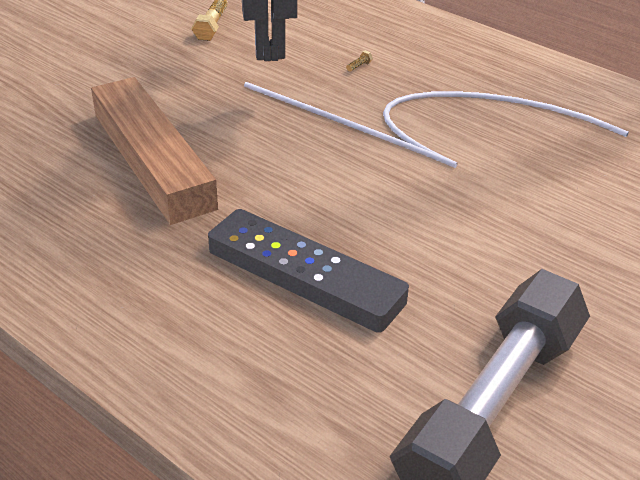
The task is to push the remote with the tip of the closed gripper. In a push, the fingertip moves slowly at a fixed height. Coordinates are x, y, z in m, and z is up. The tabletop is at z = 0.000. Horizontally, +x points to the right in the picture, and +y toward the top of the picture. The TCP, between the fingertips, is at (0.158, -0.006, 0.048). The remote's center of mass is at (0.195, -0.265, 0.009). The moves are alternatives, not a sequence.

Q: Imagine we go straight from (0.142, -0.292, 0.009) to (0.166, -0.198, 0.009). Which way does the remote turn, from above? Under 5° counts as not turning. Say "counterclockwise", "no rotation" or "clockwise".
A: clockwise

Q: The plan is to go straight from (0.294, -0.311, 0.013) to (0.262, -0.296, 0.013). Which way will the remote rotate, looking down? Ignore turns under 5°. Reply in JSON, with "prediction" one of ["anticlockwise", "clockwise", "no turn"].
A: {"prediction": "no turn"}

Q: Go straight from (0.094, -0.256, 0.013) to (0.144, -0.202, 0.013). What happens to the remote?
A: It slides, and turns clockwise by about 25° (seen from above).

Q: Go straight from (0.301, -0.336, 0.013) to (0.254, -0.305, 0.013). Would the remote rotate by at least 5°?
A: No

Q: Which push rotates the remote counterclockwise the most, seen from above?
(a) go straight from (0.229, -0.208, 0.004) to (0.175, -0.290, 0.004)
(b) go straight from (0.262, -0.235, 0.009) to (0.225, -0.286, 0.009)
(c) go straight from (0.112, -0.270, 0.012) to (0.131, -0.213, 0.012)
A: (a)

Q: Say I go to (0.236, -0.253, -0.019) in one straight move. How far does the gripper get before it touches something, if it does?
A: About 0.192 m

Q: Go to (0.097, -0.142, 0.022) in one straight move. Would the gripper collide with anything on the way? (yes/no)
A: yes
